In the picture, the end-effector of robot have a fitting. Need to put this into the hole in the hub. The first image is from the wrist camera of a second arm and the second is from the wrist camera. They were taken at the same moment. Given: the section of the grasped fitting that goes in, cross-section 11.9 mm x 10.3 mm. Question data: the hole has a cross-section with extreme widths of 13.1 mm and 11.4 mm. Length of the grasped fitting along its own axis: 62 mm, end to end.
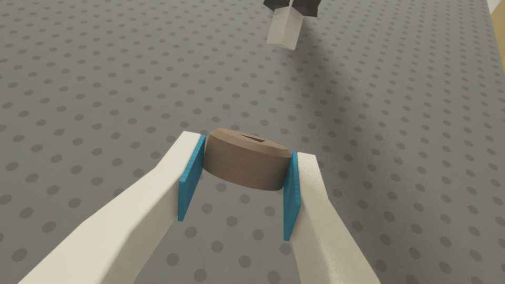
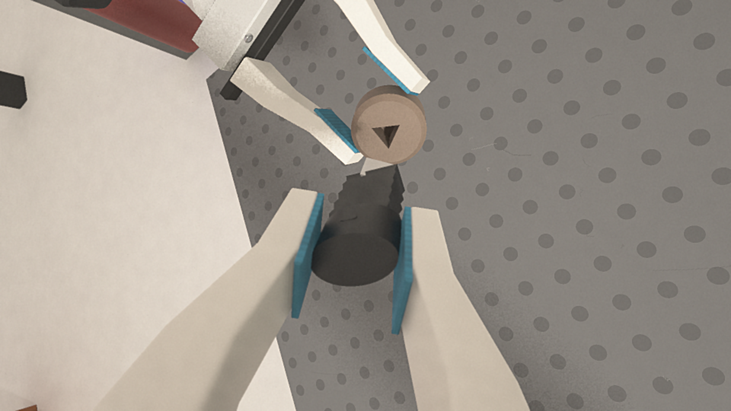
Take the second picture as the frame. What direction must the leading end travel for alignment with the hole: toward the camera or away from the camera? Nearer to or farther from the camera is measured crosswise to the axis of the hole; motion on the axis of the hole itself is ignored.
away
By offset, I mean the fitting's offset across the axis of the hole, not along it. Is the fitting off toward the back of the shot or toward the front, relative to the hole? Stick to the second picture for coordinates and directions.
Toward the front
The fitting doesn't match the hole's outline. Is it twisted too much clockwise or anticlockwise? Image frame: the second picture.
clockwise
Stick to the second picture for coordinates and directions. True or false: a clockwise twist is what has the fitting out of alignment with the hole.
True
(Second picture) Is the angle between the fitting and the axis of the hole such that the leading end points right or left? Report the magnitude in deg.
right, 3.9°
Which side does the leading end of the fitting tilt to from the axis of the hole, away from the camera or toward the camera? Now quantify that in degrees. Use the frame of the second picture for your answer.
away, 4.7°
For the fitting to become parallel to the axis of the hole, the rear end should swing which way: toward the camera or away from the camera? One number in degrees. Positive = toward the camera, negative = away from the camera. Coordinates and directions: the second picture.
-4.7
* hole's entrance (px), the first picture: (254, 138)
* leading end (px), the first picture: (280, 46)
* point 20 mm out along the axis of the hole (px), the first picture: (268, 92)
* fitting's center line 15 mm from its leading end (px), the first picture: (290, 6)
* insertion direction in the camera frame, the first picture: [-0.27, 0.96, 0.10]
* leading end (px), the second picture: (379, 169)
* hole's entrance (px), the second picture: (386, 134)
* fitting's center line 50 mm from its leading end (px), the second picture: (359, 237)
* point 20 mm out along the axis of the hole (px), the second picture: (384, 152)
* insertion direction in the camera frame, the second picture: [0.09, -0.53, 0.84]
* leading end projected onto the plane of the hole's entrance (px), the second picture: (384, 130)
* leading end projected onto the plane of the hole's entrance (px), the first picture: (253, 139)
